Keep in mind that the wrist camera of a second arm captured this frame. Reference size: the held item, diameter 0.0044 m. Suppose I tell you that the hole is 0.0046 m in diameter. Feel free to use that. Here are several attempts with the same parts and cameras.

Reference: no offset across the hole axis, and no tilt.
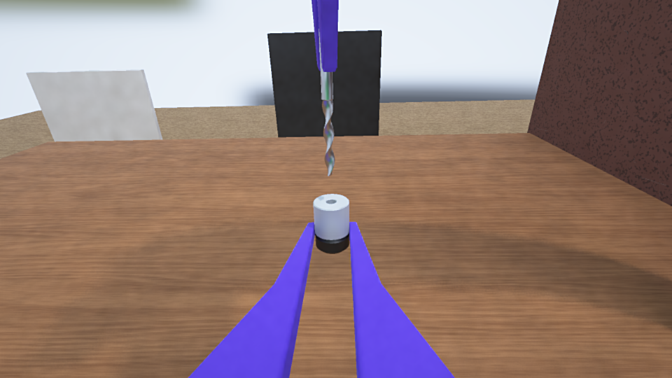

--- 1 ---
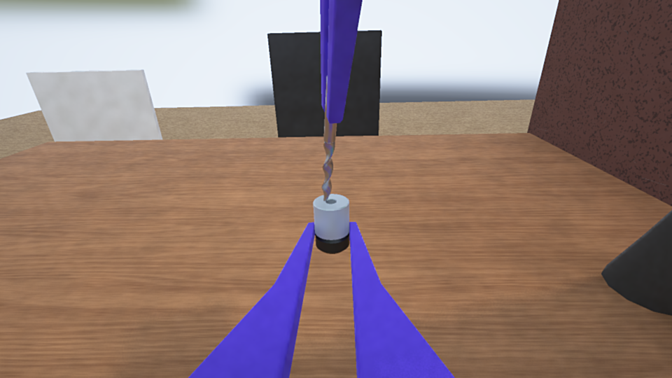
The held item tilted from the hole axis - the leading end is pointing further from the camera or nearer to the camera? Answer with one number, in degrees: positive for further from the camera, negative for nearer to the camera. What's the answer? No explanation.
20
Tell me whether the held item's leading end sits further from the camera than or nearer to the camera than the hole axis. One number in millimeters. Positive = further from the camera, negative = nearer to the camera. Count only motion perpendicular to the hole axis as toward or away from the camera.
-0.4
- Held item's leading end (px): (325, 198)
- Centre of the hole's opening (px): (331, 201)

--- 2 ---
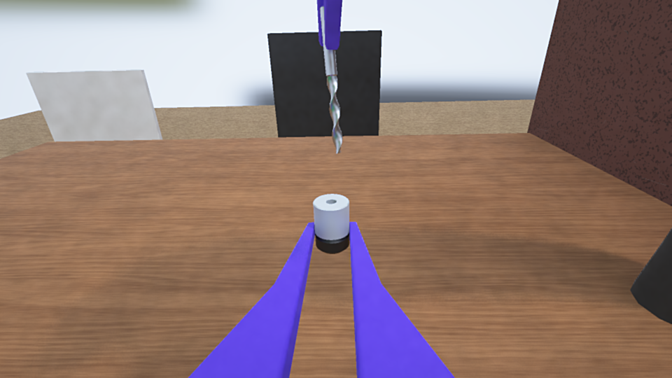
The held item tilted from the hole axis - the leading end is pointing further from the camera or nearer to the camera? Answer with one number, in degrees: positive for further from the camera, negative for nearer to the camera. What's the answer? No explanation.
-10
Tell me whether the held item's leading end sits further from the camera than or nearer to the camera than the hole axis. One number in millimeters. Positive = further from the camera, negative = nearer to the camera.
3.0
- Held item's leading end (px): (338, 152)
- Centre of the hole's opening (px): (331, 201)

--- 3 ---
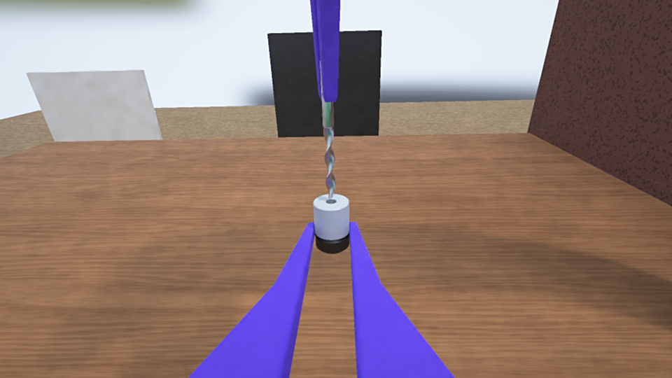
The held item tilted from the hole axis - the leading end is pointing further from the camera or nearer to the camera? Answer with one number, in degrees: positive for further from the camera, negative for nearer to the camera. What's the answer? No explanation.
0
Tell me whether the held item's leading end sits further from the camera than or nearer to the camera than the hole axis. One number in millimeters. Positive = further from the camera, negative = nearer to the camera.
-0.1
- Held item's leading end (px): (330, 196)
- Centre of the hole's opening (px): (331, 201)

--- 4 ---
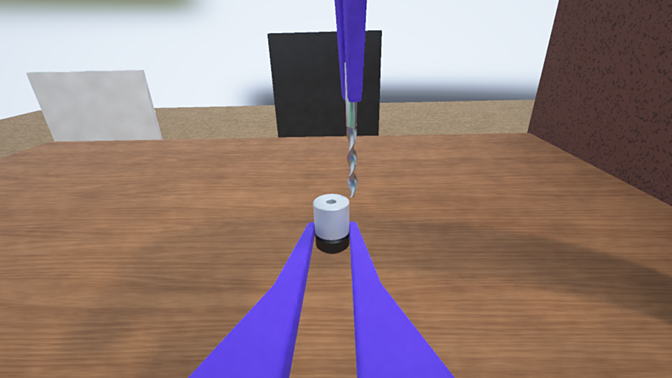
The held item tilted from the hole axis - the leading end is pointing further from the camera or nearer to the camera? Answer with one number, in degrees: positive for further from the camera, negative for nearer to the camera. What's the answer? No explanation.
-2
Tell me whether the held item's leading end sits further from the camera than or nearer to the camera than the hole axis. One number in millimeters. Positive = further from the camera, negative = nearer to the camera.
2.7
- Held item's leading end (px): (352, 195)
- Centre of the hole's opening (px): (331, 201)

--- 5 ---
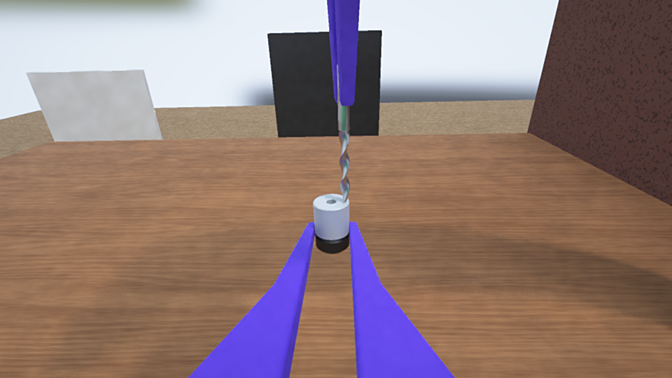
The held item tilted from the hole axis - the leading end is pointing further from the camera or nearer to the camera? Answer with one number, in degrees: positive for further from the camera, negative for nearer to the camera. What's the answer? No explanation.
0
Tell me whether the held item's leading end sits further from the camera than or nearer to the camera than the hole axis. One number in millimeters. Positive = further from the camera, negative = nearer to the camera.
-0.8
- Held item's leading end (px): (345, 199)
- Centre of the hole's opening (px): (331, 201)
